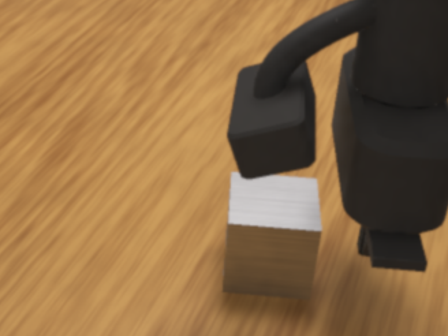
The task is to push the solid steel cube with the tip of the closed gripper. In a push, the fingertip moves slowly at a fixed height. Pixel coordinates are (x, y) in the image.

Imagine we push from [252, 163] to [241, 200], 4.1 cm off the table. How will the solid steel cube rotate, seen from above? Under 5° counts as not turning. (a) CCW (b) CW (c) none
a
